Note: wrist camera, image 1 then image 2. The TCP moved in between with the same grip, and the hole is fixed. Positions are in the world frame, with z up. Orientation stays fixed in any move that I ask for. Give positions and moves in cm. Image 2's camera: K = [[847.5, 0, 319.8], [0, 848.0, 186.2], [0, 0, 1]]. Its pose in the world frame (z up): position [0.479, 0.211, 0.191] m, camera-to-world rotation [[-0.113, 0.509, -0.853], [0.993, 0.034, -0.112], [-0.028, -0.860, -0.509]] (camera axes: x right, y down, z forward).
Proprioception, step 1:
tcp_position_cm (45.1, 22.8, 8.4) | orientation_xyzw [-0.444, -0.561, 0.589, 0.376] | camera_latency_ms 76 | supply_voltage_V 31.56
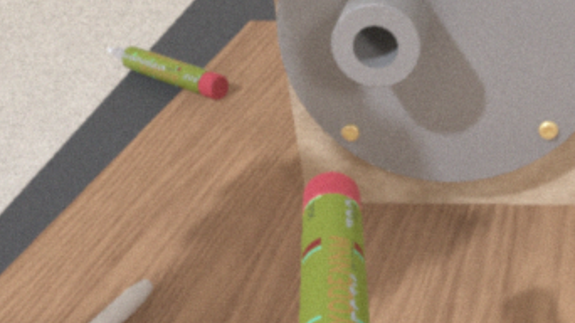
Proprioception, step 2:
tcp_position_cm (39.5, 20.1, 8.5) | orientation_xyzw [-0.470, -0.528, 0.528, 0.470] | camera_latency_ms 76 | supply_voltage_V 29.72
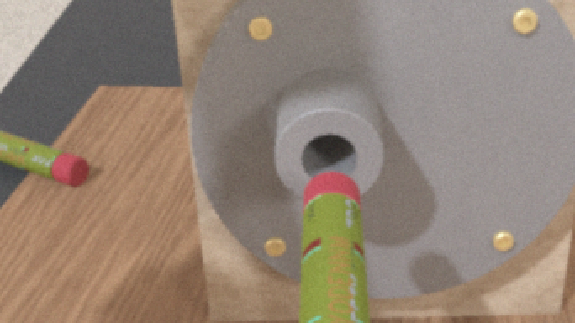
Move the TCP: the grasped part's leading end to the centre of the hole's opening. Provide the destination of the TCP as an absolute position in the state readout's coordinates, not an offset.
(37.7, 19.9, 8.5)
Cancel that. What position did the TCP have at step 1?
(45.1, 22.8, 8.4)
